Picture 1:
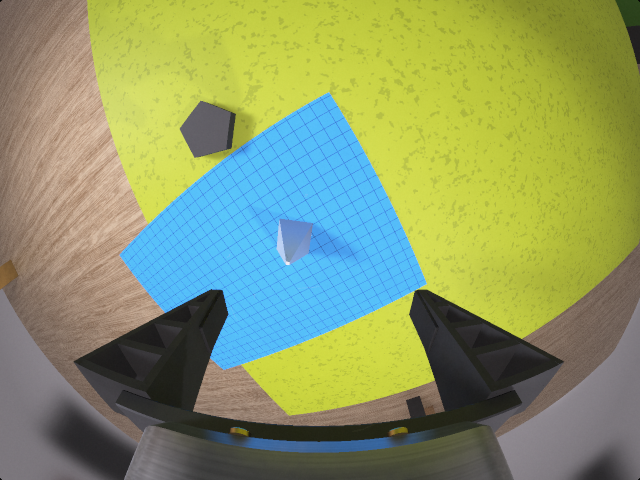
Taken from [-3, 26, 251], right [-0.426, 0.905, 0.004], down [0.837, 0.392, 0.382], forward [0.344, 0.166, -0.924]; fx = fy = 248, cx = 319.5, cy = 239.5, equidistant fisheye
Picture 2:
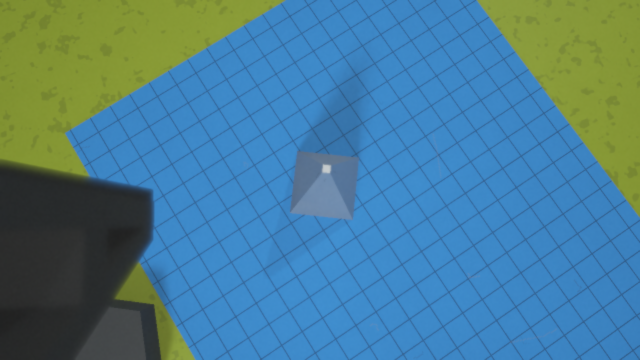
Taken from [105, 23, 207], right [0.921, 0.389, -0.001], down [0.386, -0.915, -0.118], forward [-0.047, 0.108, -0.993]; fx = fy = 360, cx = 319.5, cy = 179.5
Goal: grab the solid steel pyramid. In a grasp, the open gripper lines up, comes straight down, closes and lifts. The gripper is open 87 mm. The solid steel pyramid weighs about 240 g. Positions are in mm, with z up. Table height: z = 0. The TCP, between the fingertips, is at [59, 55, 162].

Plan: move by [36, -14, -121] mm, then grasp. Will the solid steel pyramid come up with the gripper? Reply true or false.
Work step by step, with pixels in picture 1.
Open fingertips: [244, 247] and [335, 248]
Their height above the table: 41 mm
Way in: clear.
The fingers overlap it by 22 mm from their tips.
Width at the pads: 15 mm
Once gripped, the pads press on it about 15° from head-on.
Weight: about 240 g
Center of mass: [292, 242], 2 mm horizontally from the middle of where it's gripped
The pads can hold that.
Answer: true

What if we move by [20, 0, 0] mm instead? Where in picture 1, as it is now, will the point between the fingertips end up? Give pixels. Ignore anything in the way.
[301, 333]

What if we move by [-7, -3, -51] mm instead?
[318, 244]

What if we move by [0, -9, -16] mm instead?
[302, 279]

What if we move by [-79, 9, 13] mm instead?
[447, 155]

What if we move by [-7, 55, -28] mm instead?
[406, 297]

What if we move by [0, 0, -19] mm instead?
[318, 283]

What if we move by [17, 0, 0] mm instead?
[304, 330]

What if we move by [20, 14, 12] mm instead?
[326, 361]
